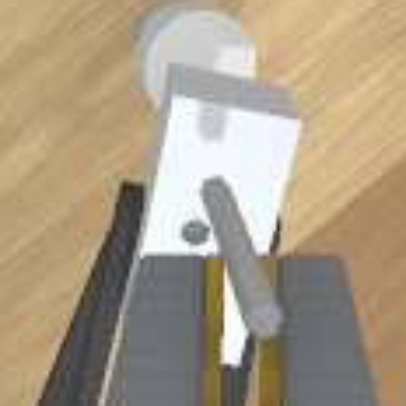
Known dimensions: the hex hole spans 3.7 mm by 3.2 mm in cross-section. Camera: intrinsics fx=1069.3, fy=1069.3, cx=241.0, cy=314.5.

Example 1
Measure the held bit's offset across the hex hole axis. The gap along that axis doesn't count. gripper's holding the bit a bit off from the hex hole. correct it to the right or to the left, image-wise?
to the left
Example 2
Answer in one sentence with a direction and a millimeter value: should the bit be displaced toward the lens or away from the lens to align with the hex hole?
It should be displaced 7.4 mm away from the lens.
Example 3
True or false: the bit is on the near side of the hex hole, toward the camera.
True
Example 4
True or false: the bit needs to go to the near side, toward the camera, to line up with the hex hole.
False
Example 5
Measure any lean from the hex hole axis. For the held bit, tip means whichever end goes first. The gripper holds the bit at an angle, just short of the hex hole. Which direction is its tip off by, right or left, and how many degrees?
Left, 3 degrees
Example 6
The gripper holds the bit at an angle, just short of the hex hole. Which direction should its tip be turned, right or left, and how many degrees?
Right, 3 degrees
